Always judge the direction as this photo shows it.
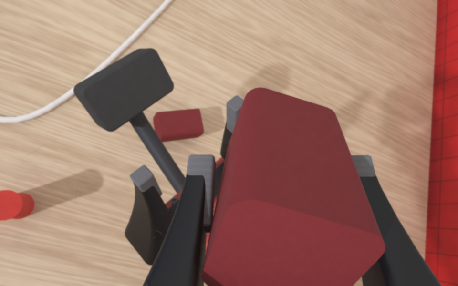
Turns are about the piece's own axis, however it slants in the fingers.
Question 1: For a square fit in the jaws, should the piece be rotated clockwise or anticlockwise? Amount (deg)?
anticlockwise, 17°
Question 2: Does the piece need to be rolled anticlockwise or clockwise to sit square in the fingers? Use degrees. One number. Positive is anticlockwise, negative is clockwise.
17
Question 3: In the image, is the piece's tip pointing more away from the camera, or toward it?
away
